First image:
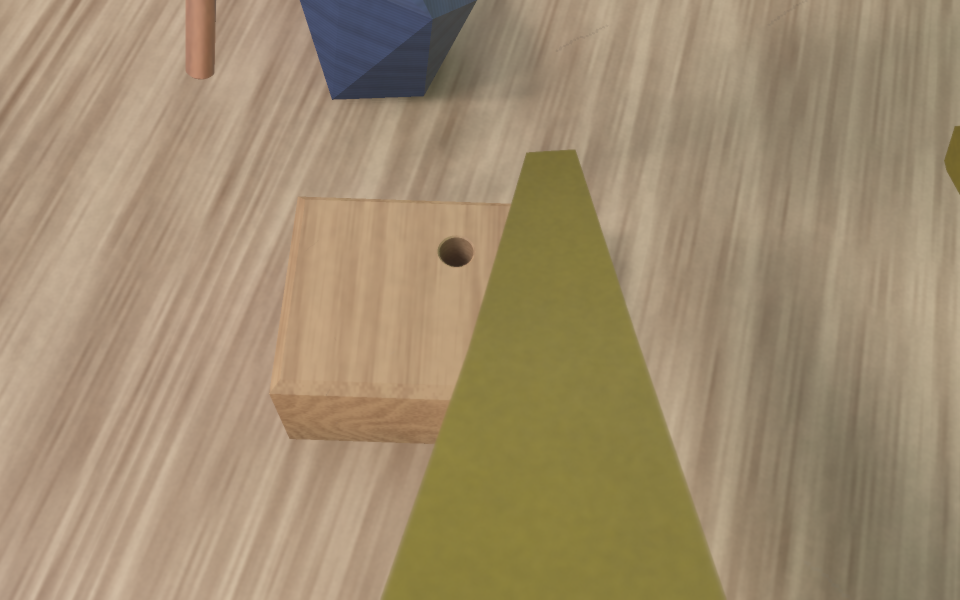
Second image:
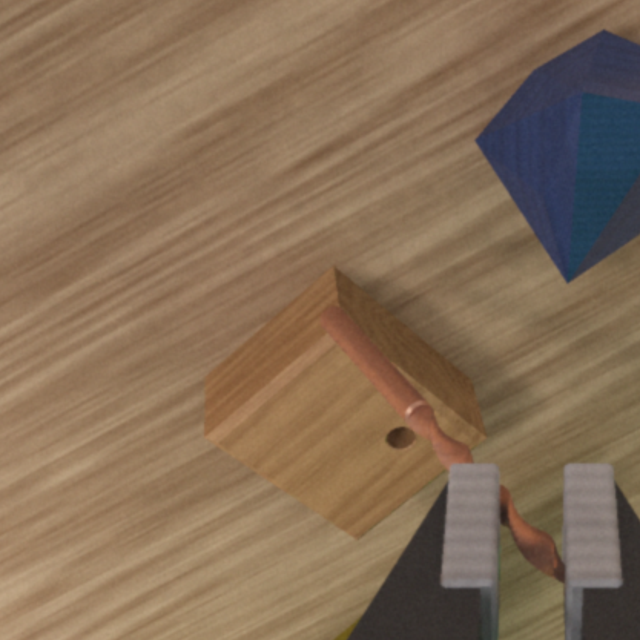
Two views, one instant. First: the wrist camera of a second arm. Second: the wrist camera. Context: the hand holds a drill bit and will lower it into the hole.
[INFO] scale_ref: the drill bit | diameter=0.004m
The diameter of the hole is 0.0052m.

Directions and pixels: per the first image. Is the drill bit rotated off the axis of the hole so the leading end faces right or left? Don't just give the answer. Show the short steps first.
Leading end at [200, 73]
10 mm back along its center line: [200, 10]
If it were straight, that would be at [182, 22]
The difference has a component of 19.2 px right
At about 7.55 px/mm, that's 19.2 / 7.55 = 2.5 mm
Its tail end leans asin(2.5 / 10) = 14° that way, so its leading end points left
So: Left
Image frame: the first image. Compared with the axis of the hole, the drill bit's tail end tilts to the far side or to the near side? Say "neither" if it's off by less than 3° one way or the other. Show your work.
If it were straight, the drill bit would be seen about 43° from end-on
It's seen about 56° from end-on
Its tail end leans 56 - 43 = 13° to the far side, so its leading end points to the near side
So: Far side
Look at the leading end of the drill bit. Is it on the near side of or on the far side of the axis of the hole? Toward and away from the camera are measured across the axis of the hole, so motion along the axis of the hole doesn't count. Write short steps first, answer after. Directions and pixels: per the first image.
The first image: leading end at [200, 73], hole at [456, 251]
The second image: leading end at [331, 316], hole at [401, 438]
Let g be the gap along the axis, d the offset away from the first image's camera, and s the offset to the right in the first image
s ≈ -31.4 mm
In the first image it looks 26.1 mm out along the axis: 0.52 g + 0.84 d + 0.18 s = 26.1
In the second image it looks -19.9 mm out along the axis: 0.64 g - 0.59 d + 0.49 s = -19.9
Solving: g = 17.7 mm, d = 26.8 mm
So: Far side
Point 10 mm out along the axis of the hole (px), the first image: [455, 214]
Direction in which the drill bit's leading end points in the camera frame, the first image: [-0.20, 0.69, 0.69]
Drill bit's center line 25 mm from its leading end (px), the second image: [405, 399]
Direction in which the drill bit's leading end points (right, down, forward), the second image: [-0.52, -0.46, 0.72]
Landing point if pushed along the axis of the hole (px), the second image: [323, 255]
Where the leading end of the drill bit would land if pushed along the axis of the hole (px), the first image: [226, 148]
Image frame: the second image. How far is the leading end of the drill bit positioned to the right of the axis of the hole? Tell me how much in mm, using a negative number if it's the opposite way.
-8.1
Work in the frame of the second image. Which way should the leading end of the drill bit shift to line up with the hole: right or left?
Right
